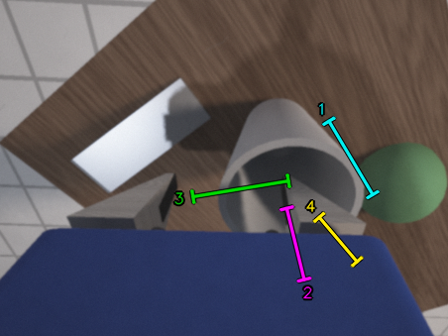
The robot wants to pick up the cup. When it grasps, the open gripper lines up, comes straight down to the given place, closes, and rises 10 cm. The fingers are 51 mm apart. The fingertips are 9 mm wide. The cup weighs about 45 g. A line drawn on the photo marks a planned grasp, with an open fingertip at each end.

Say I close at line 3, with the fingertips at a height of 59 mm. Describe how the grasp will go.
It's held firmly, and lifts cleanly.
